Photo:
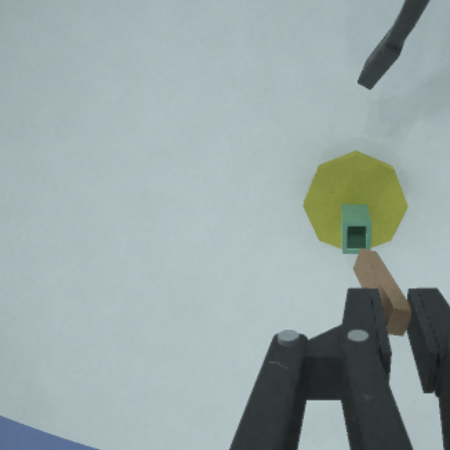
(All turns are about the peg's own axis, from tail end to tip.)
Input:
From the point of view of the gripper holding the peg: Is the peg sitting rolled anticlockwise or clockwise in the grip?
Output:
Clockwise
